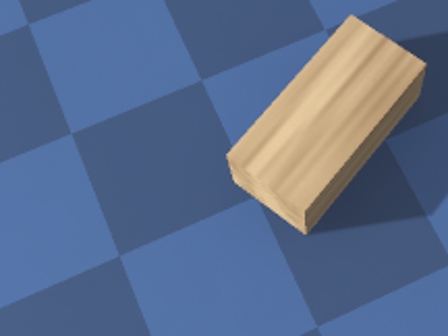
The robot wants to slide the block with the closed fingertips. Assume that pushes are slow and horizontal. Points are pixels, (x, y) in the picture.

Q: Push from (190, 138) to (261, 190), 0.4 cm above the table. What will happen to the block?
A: It slides, and turns counterclockwise by about 25° (seen from above).
